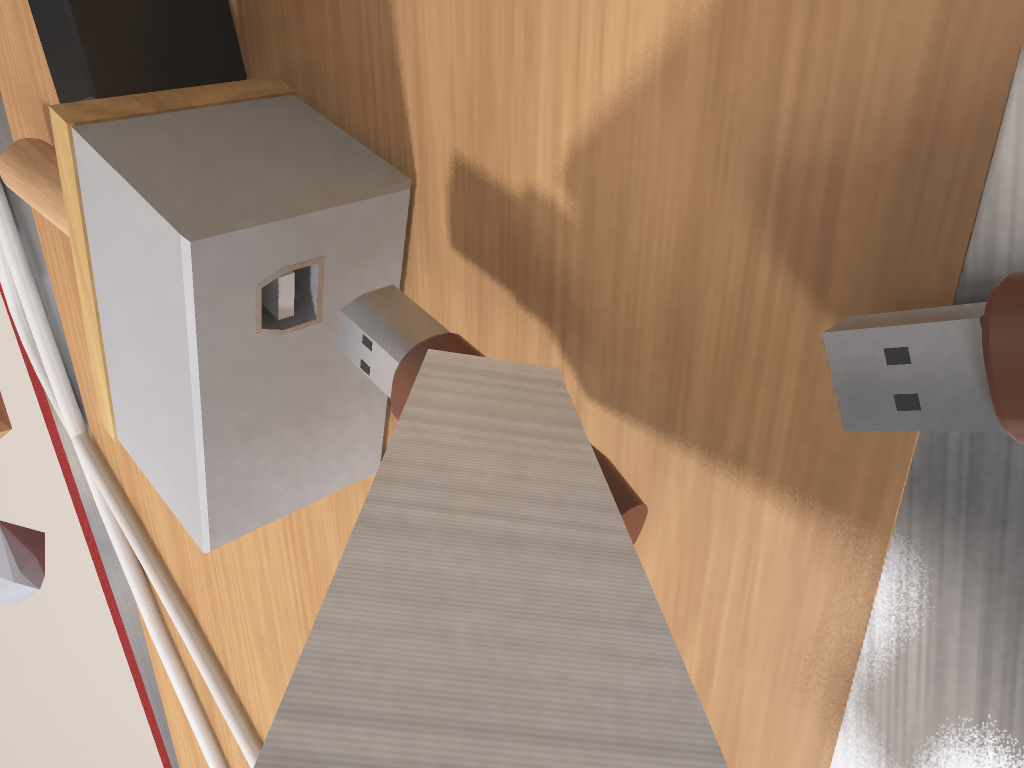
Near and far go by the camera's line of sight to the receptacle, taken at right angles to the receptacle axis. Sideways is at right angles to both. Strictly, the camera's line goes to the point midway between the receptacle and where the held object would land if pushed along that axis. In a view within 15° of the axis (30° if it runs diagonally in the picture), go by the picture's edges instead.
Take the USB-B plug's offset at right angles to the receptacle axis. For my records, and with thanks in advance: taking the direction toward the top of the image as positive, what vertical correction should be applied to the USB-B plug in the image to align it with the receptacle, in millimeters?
-4.3 mm

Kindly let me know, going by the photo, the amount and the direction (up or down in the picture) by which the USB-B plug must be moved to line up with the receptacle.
Down, 4.3 mm

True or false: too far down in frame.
False
